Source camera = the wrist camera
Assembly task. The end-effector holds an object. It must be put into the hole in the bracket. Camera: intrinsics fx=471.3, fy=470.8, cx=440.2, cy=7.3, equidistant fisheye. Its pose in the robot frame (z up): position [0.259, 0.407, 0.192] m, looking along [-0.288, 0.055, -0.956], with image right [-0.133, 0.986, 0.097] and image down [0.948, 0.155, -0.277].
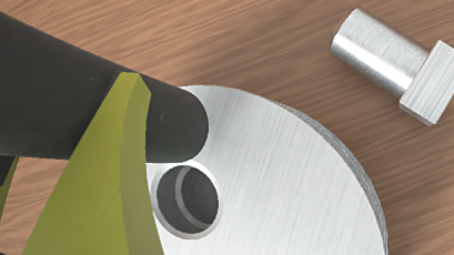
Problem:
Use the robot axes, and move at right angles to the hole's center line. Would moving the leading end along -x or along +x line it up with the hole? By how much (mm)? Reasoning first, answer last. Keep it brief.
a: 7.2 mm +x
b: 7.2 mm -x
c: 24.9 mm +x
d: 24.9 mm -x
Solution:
Move toward the bottom of the picture ≈ 24.1 mm, along [0.95, 0.30, 0.00]
Move to the far side ≈ 6.6 mm, along [0.30, -0.95, 0.00]
x: 24.1 × 0.95 + 6.6 × 0.3 = 24.9 mm
So: c
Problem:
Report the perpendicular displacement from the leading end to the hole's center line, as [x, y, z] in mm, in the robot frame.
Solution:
[25.0, 1.0, 0.0]
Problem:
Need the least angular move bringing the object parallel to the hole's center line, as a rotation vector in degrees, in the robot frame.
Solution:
[0, 2, 0]
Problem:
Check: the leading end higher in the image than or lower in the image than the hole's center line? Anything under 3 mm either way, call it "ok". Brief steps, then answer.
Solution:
Leading end at [175, 125], hole at [185, 199]
Gap along the axis ≈ 14.2 mm
Pushed straight in, it lands at [193, 127]
Its miss has a component of 71.7 px toward the top of the picture
Scale that way ≈ 2.97 px/mm
Offset = 71.7 / 2.97 = 24.1 mm
So: higher
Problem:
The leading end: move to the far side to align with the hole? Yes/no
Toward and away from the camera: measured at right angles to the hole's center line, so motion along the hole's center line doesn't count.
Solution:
yes
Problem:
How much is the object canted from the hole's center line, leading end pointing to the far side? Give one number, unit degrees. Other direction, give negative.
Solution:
0
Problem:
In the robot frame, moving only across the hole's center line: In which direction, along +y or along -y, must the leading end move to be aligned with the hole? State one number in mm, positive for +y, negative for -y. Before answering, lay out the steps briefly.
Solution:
Move toward the bottom of the picture ≈ 24.1 mm, along [0.95, 0.30, 0.00]
Move to the far side ≈ 6.6 mm, along [0.30, -0.95, 0.00]
y: 24.1 × 0.3 + 6.6 × -0.95 = 1.0 mm
So: 1.0
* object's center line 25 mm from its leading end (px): [135, 118]
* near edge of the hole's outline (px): [216, 197]
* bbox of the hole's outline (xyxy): [155, 164, 217, 234]
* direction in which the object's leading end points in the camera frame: [-0.10, 0.30, 0.95]
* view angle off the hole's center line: 26°
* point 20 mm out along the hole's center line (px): [158, 206]
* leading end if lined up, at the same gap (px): [166, 204]
